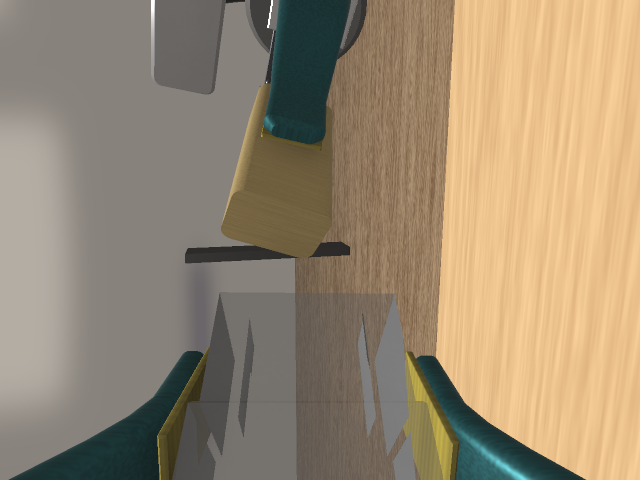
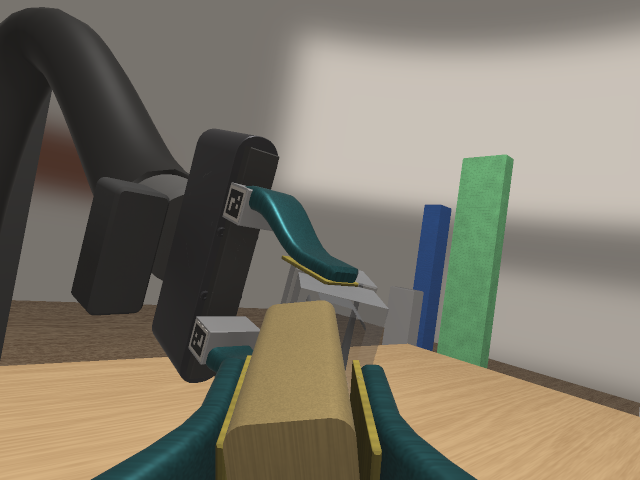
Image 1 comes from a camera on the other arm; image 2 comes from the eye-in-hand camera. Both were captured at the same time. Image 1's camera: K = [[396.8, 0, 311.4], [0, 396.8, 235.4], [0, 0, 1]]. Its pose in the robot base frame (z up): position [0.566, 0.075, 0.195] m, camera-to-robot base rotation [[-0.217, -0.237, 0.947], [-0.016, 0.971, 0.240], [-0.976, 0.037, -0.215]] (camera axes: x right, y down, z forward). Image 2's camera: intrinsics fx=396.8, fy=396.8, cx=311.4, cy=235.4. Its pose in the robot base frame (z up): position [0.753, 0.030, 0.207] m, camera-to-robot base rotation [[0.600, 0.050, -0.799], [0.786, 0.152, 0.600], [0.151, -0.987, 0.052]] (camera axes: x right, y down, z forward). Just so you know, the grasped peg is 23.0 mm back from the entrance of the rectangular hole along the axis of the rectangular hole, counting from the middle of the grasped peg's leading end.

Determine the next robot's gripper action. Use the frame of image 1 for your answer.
Swing the grasped peg's back end 3° left and 3° farther from the camera, pivoting on its leading end. Turn it 20° clockwise, as seen from its back end. Move the grasped peg 8.6 mm right and 12.4 mm farther from the camera. Then push it straight in.
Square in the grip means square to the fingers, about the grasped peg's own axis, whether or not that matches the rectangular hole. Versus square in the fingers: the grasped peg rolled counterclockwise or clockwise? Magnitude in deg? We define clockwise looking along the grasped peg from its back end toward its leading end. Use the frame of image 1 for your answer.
counterclockwise, 8°
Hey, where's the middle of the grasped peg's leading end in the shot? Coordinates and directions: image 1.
(275, 227)
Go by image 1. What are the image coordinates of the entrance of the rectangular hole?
(306, 330)
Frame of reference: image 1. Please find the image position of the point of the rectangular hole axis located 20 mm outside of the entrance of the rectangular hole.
(306, 267)
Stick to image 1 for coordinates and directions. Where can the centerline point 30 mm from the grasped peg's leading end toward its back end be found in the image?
(285, 156)
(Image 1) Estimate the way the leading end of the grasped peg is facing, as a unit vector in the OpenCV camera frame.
[-0.04, 0.75, -0.66]
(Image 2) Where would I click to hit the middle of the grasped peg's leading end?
(303, 348)
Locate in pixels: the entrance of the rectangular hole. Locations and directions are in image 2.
(330, 351)
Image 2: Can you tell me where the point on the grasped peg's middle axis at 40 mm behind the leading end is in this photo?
(298, 449)
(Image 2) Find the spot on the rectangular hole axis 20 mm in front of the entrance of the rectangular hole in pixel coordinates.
(338, 380)
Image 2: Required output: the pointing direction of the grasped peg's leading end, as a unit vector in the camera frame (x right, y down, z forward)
[0.00, -0.16, 0.99]
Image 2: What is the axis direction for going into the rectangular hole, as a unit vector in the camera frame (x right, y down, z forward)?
[-0.07, -0.13, 0.99]
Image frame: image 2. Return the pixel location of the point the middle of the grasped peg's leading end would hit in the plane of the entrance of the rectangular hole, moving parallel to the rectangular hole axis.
(300, 320)
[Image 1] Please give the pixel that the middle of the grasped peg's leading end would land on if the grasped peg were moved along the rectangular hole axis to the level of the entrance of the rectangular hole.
(270, 299)
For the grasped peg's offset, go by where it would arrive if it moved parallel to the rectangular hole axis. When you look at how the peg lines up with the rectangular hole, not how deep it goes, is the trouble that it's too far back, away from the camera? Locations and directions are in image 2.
No
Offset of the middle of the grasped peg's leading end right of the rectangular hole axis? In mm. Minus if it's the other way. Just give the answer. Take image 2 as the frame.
-7.7
